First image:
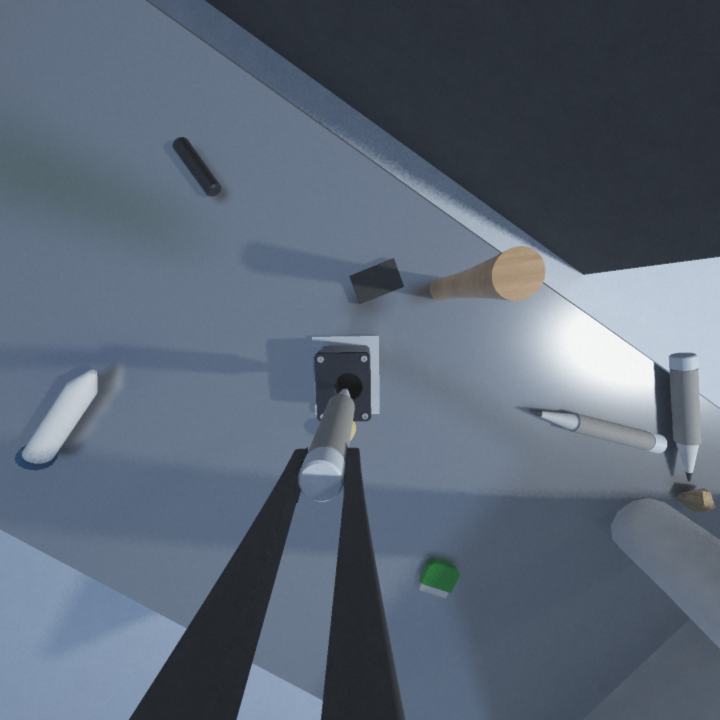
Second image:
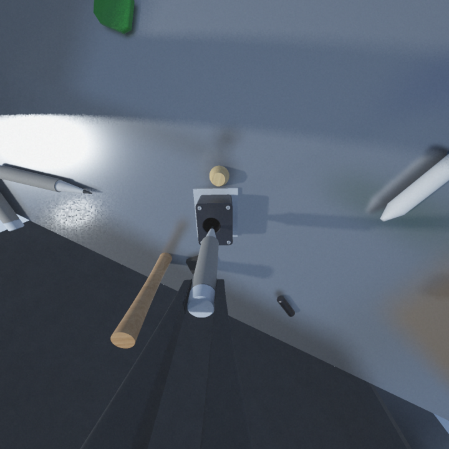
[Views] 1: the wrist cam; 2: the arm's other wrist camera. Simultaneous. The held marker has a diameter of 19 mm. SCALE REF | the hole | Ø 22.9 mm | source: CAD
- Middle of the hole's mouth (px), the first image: (348, 387)
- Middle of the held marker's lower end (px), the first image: (346, 388)
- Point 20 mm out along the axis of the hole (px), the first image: (346, 394)
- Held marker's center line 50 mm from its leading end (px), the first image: (340, 409)
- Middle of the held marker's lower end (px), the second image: (212, 227)
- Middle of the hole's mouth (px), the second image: (211, 226)
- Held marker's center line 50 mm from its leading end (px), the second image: (209, 246)
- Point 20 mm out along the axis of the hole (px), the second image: (210, 232)
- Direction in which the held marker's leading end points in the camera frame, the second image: [0.00, -0.39, 0.92]
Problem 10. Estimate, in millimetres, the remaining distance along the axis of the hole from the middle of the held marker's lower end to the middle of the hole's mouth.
Unclear from this far: about 0 to 22 mm. A closer look would settle it.
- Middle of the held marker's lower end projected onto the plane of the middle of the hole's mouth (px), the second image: (212, 226)
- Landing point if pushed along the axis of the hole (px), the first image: (346, 387)
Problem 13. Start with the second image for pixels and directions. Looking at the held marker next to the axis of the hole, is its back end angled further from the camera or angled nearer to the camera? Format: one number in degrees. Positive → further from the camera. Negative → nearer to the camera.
-1
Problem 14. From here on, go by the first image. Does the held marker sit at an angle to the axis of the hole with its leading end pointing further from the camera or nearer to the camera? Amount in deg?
Nearer, 1°
